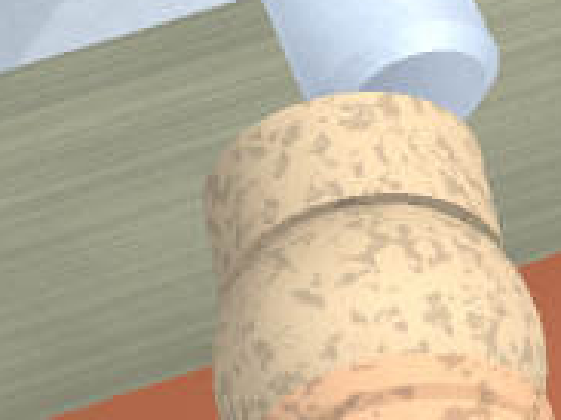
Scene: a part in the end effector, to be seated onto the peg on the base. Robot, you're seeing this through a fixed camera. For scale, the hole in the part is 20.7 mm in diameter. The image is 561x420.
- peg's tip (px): (414, 102)
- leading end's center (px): (343, 181)
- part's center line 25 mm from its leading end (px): (384, 392)
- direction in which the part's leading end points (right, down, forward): [-0.17, -0.69, 0.70]
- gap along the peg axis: 5.0 mm
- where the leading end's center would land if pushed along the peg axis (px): (326, 142)
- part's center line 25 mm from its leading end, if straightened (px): (433, 388)
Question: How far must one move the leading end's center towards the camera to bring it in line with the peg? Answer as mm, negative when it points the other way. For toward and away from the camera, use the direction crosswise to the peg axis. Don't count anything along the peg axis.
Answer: 0.0
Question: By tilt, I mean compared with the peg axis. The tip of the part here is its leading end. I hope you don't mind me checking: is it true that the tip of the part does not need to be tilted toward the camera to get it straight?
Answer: No
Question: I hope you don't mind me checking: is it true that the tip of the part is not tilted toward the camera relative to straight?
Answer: Yes
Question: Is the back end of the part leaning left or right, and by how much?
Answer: Left, 10°
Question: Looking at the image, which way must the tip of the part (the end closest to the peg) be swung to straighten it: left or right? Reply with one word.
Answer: left
